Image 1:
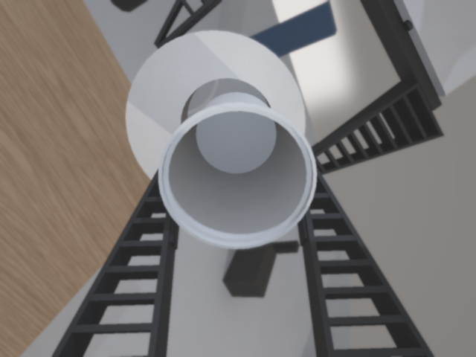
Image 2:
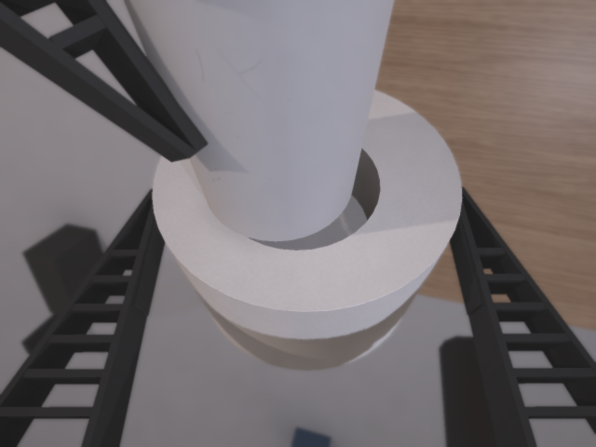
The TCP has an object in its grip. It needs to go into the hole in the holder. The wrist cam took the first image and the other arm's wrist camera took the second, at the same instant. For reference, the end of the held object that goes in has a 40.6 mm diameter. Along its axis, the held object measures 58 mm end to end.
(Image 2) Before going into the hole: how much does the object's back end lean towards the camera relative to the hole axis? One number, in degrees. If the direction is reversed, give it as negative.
1
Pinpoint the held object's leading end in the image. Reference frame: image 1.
(236, 135)
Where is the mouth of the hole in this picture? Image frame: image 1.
(227, 127)
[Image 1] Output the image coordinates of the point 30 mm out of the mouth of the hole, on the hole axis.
(226, 145)
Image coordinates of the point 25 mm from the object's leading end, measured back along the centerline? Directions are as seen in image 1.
(236, 150)
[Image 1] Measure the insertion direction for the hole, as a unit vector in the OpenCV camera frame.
[-0.03, -0.39, 0.92]
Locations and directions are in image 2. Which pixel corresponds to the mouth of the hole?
(298, 179)
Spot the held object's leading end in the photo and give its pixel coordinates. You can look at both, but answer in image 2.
(278, 178)
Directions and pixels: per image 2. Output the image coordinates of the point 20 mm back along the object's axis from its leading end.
(273, 119)
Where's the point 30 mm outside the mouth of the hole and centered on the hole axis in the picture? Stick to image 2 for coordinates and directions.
(295, 85)
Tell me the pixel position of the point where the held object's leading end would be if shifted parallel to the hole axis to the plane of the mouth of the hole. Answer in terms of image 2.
(279, 183)
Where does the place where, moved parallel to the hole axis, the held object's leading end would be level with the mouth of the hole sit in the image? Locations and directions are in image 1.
(236, 134)
